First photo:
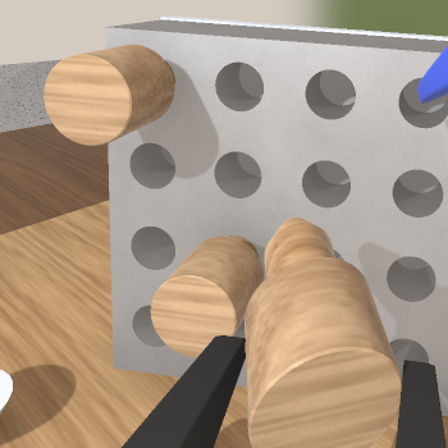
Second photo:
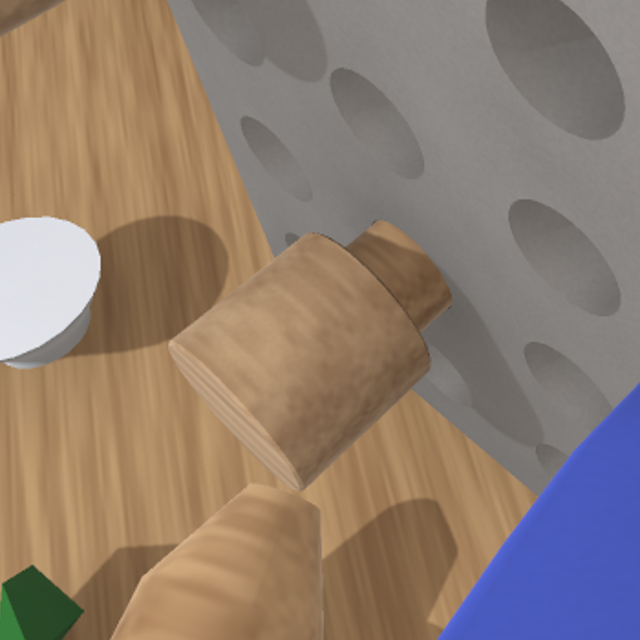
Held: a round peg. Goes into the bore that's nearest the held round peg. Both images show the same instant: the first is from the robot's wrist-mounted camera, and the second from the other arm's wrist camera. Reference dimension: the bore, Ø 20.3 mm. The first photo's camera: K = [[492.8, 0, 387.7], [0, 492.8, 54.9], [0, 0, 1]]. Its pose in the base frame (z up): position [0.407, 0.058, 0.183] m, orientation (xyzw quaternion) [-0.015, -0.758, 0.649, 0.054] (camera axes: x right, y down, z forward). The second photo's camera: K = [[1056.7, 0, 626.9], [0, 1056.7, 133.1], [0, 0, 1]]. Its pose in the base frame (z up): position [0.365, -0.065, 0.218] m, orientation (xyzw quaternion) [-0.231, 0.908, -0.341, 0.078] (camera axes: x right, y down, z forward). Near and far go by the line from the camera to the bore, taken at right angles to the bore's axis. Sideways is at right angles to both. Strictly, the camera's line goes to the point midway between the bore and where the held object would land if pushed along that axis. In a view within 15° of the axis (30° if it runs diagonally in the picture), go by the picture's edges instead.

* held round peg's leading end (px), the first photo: (293, 228)
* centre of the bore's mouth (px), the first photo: (326, 184)
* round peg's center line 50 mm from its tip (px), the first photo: (320, 364)
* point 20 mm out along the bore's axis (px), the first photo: (313, 206)
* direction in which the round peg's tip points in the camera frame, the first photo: [-0.29, -0.28, 0.91]
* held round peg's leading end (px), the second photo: (285, 498)
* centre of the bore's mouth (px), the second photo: (563, 258)
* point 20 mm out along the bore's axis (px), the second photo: (456, 360)
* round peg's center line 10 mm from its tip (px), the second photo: (242, 592)
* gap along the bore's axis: 45.3 mm
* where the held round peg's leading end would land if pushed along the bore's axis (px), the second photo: (561, 238)
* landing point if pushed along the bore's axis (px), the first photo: (326, 173)
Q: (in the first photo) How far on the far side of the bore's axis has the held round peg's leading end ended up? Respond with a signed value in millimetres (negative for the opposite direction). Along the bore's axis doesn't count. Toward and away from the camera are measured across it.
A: -4.0
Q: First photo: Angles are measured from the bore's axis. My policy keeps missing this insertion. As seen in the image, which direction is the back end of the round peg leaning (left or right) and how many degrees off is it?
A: Right, 24 degrees
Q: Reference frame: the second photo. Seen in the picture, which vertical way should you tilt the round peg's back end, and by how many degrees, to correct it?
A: Up, 24°
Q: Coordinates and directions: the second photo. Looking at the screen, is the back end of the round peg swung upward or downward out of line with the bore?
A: downward
